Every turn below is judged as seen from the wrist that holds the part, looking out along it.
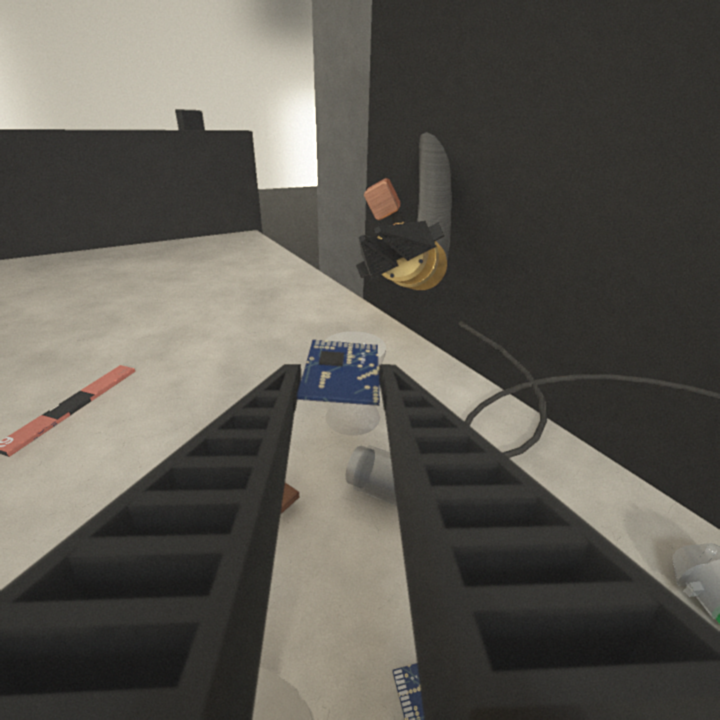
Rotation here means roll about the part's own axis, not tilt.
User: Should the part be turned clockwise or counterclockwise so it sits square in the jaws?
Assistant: Counterclockwise
